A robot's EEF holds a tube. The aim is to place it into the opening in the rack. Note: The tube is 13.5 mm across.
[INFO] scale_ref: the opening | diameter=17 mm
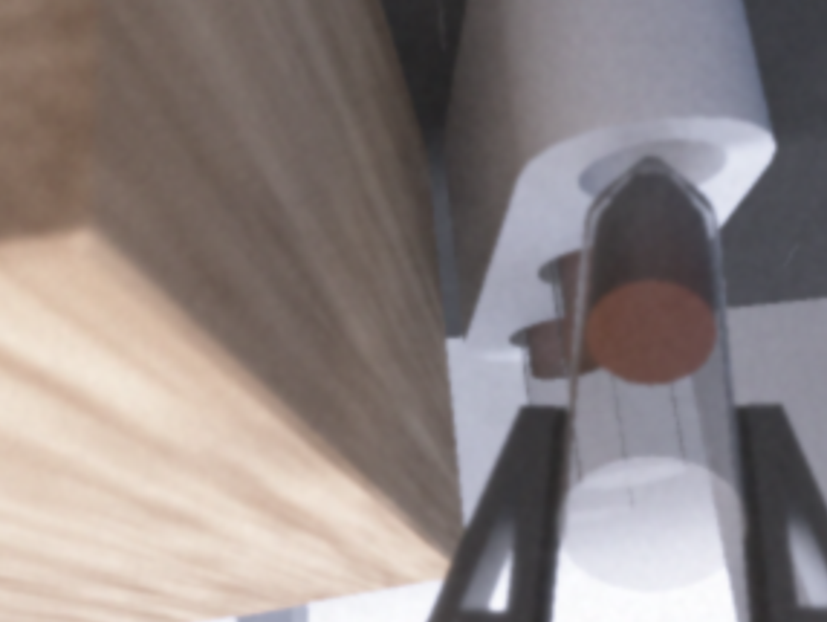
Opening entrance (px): [653, 171]
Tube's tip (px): [651, 169]
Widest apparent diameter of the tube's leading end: 31 px
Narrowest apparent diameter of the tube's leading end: 27 px
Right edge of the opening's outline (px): [727, 158]
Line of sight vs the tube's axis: 30 degrees
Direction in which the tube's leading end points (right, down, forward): [-0.01, -0.47, 0.88]
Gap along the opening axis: 1 mm
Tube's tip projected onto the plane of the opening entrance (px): [649, 159]
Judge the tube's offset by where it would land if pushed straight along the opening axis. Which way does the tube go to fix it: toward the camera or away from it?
Away from the camera, 4 mm.
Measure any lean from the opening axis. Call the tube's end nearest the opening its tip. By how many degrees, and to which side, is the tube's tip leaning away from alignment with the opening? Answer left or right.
5 degrees, right
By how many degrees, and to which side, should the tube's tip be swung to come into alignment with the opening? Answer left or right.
5 degrees, left
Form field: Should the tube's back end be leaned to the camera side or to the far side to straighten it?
The back end should be leaned 38° to the far side.
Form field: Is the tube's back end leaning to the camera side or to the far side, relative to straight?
The back end leans 38° to the camera side.
